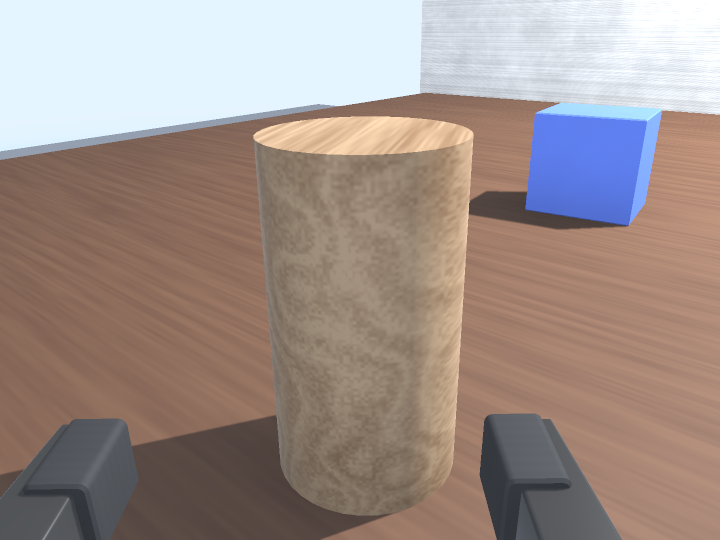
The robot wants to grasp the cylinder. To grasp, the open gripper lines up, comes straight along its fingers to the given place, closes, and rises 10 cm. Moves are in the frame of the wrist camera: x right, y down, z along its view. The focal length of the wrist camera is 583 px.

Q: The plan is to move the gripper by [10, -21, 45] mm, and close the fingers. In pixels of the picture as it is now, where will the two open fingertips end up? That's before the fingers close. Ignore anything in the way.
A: [242, 315] and [484, 312]

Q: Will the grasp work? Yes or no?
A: Yes

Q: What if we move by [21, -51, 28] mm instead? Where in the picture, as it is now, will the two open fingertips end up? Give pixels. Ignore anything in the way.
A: [273, 187] and [546, 183]

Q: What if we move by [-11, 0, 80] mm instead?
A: [197, 372] and [394, 369]
